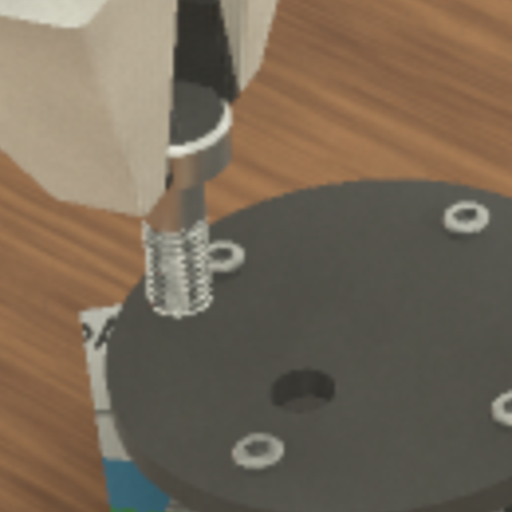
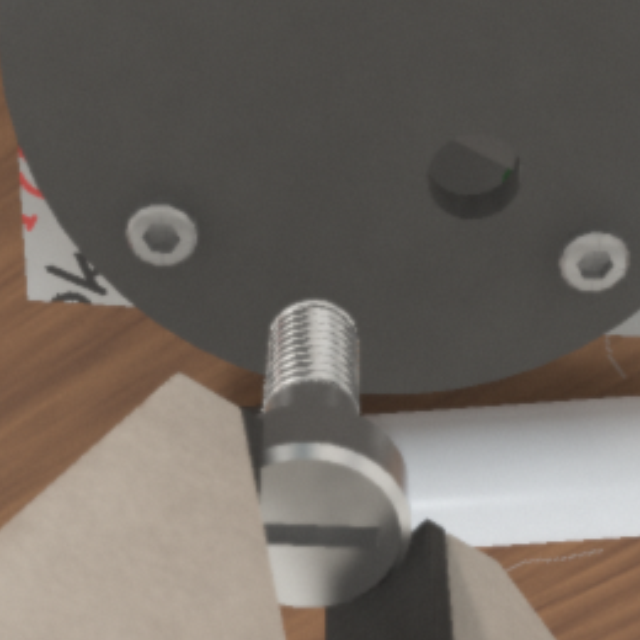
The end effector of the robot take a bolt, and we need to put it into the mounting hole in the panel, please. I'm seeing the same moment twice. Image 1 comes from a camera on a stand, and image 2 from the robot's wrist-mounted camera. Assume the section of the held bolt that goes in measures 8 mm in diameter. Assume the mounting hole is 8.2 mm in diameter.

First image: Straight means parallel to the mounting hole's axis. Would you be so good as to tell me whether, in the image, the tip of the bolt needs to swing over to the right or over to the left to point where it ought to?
It needs to swing 3° over to the right.
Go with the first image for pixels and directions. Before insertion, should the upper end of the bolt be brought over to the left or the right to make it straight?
left
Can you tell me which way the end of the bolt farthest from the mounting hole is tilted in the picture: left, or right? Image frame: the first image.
Right
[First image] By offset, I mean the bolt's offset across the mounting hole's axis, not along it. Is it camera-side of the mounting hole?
No.
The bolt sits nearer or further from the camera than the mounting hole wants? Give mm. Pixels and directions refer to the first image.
Further, 12.6 mm.
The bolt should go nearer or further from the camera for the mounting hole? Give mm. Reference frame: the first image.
Nearer, 12.6 mm.
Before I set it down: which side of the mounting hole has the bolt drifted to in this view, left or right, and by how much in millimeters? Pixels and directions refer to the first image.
Left, 13.3 millimeters
